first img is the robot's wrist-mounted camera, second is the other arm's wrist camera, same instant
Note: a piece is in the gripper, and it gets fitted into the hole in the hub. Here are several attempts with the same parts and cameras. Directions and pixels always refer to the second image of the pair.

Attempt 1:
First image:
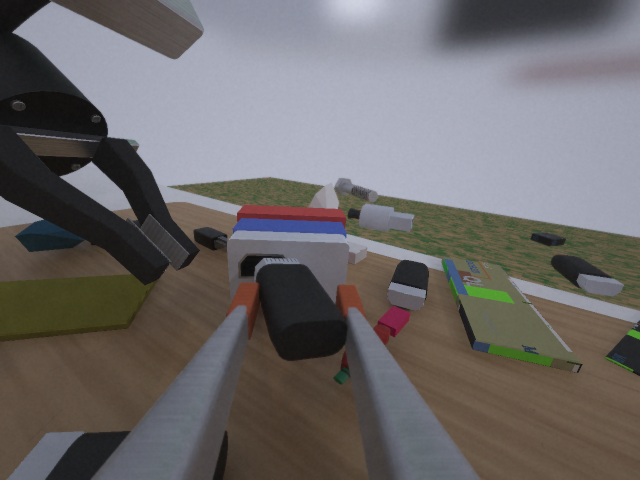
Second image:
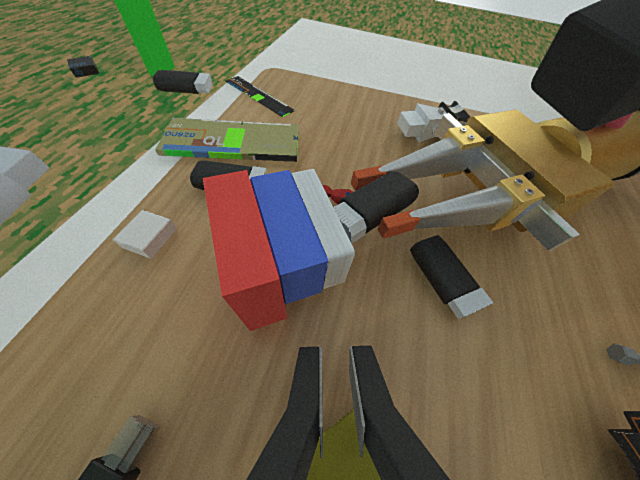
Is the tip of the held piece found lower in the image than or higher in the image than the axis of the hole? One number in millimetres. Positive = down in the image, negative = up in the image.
-6.3
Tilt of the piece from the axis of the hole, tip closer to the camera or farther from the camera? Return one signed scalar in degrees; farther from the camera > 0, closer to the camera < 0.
-8
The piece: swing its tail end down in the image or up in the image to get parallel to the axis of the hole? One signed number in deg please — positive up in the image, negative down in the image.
-15
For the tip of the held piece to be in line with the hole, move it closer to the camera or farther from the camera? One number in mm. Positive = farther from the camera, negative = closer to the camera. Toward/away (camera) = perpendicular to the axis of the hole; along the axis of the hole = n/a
-3.0
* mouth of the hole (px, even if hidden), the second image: (337, 238)
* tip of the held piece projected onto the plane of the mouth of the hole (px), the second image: (332, 226)
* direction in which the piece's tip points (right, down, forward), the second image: [-0.80, 0.49, -0.35]

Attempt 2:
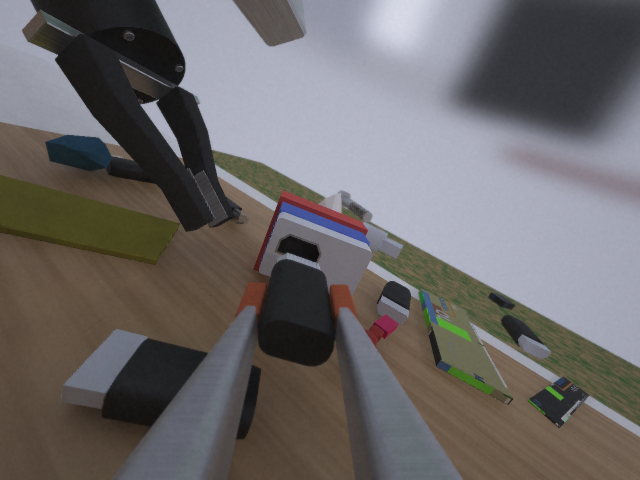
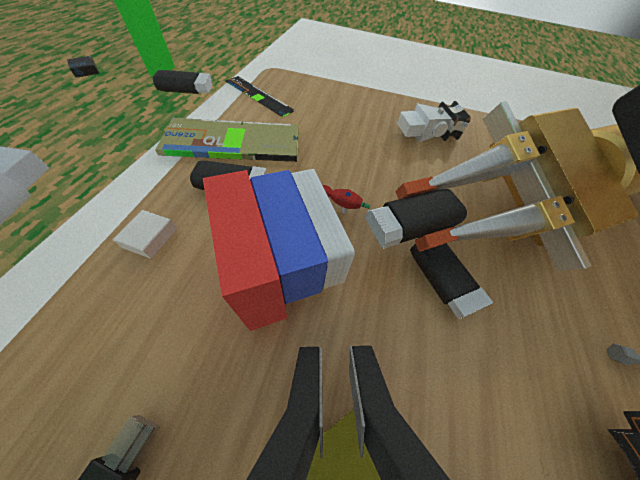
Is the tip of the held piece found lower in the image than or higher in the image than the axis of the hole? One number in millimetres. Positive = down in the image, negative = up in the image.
0.0
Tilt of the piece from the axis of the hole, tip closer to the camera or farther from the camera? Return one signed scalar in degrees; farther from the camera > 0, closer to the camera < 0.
0
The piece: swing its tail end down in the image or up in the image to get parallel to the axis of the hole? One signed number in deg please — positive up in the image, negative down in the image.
0
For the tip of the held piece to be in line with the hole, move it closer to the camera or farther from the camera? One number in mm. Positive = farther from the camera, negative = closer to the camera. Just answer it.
0.0
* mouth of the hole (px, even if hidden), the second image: (337, 238)
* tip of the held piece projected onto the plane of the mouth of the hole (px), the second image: (337, 238)
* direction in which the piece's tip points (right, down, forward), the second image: [-0.93, 0.26, -0.24]

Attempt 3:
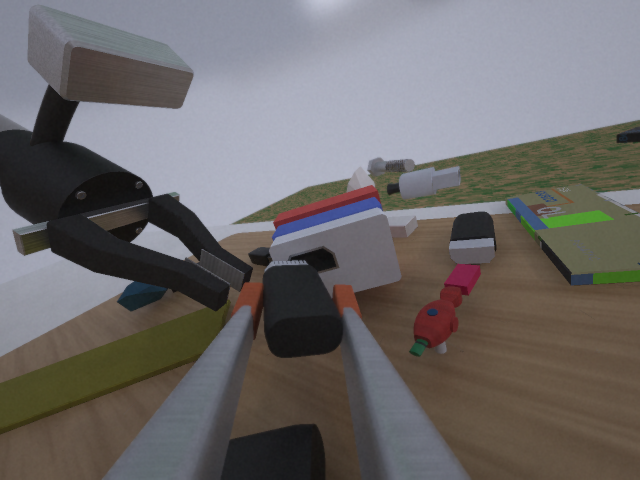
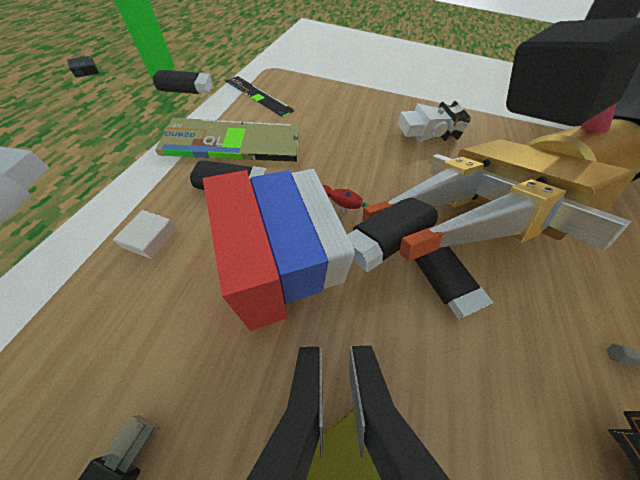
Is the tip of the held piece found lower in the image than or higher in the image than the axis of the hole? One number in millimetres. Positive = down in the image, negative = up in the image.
9.2
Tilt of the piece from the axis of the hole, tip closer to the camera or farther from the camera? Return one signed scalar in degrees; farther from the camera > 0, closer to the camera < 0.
-7
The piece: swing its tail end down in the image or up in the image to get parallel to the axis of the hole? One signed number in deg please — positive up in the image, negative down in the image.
-13
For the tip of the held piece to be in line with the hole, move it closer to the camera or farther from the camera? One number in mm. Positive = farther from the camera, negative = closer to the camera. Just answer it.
5.3
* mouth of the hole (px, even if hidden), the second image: (337, 238)
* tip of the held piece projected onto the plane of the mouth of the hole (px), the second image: (345, 254)
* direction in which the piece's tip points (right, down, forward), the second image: [-0.81, 0.45, -0.36]

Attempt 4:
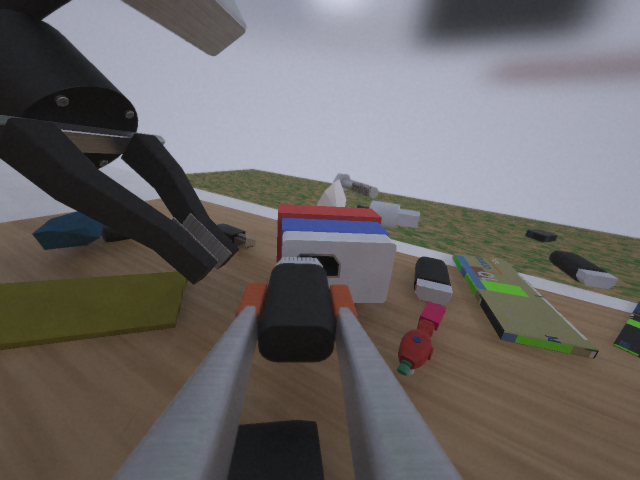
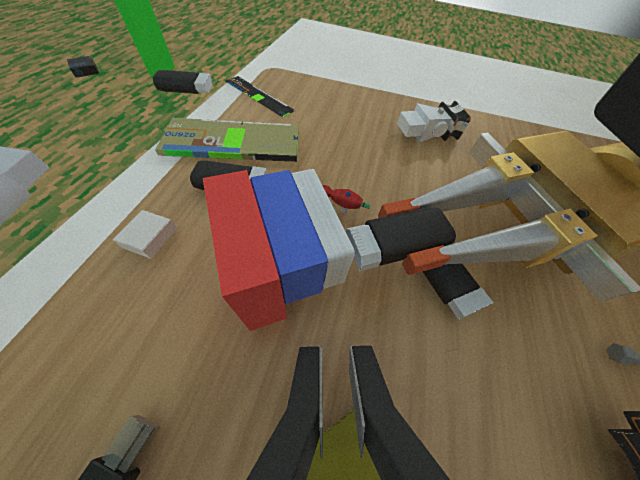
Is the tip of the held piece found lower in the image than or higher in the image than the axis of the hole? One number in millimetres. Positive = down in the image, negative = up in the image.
6.8
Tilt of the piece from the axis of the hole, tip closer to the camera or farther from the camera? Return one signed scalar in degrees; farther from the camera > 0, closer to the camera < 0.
3
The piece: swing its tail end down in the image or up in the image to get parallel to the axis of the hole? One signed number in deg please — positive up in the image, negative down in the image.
3
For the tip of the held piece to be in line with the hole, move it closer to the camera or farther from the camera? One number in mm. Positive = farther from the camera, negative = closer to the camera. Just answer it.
5.4
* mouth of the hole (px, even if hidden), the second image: (337, 238)
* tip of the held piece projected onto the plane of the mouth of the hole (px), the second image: (344, 250)
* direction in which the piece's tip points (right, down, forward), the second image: [-0.96, 0.22, -0.20]

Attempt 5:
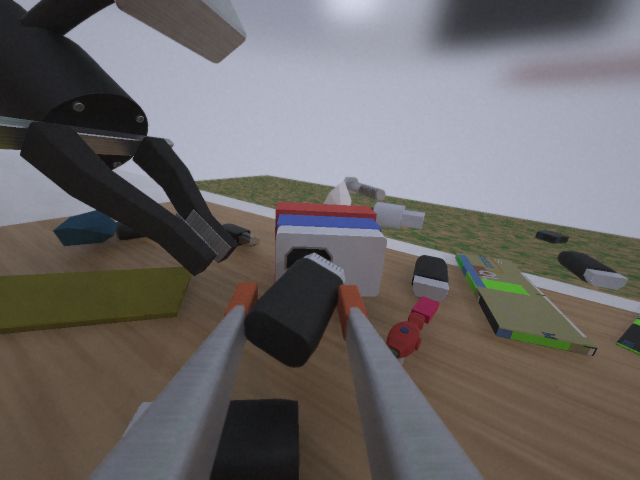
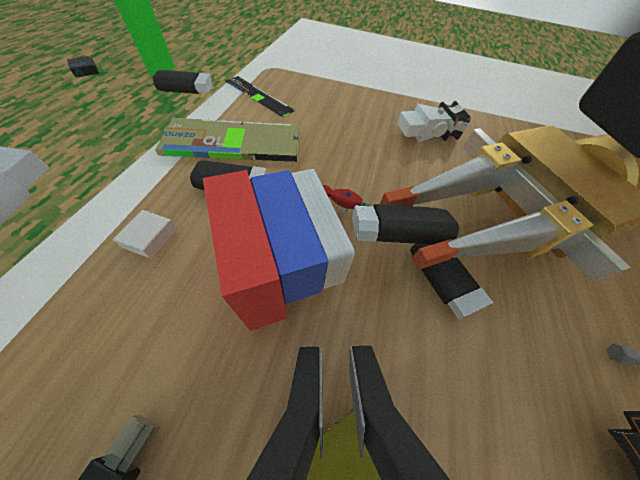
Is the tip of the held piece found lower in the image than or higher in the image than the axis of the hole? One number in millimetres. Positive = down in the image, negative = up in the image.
-6.1
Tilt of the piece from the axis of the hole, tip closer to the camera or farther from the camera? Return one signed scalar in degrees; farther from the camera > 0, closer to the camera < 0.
12
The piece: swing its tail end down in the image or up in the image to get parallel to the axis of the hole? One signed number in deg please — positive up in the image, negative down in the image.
18
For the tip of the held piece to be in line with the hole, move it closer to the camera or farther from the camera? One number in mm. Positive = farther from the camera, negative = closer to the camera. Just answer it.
-2.8
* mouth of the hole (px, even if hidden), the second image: (337, 238)
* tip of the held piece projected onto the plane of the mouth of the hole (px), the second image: (332, 226)
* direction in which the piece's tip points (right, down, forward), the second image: [-1.00, -0.05, -0.05]
